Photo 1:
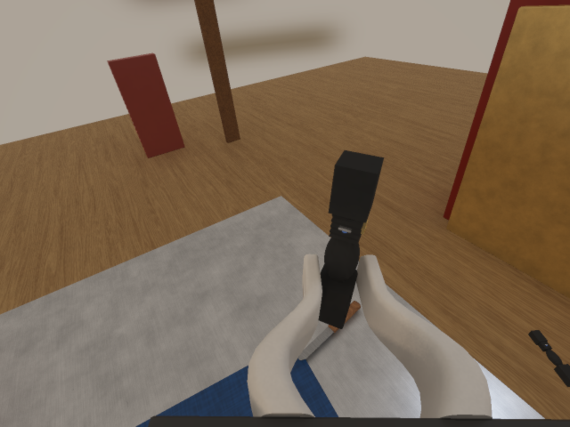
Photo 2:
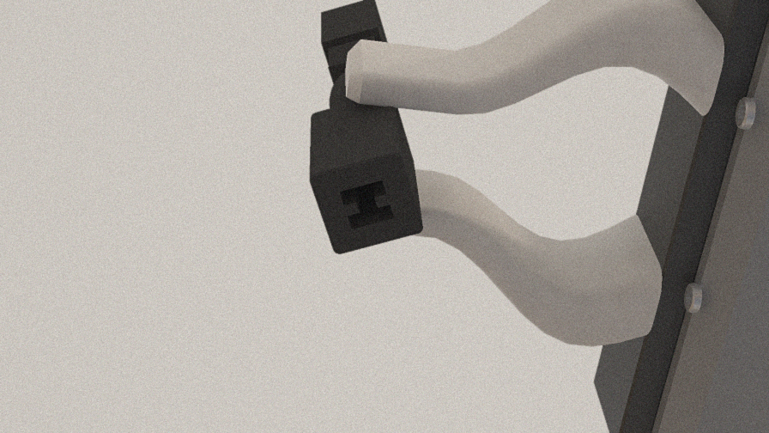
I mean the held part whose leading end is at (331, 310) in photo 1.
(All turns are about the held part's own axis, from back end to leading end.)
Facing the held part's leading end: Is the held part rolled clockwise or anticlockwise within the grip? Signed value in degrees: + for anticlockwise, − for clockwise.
23.6
